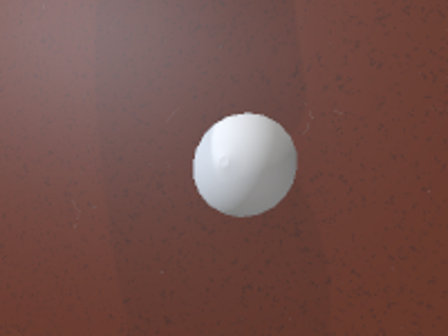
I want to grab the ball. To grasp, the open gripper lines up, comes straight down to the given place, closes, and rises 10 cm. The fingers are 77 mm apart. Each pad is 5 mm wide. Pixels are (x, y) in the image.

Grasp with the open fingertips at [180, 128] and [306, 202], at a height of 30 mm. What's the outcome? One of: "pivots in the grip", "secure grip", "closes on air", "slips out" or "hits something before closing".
secure grip
